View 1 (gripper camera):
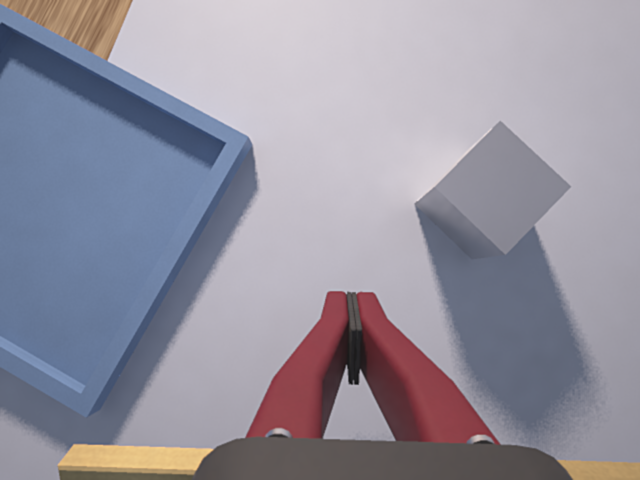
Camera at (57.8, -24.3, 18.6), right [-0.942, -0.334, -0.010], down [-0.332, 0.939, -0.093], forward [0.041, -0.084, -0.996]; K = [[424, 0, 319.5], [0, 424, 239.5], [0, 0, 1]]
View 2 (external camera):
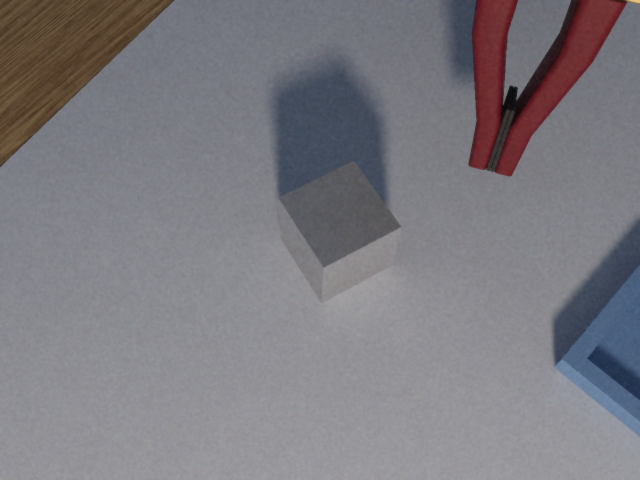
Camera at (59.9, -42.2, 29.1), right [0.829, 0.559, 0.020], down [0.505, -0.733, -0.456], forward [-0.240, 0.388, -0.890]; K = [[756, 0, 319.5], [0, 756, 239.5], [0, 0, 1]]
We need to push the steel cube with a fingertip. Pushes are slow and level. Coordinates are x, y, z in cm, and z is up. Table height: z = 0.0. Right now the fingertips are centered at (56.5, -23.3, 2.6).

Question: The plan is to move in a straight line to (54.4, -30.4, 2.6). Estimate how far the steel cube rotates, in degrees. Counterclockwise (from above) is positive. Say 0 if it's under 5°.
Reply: -48
